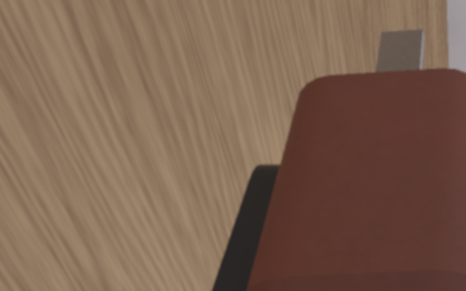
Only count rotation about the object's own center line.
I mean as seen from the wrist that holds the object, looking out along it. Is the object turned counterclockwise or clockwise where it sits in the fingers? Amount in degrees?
counterclockwise, 4 deg
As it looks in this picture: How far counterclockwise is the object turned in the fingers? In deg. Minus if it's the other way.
4
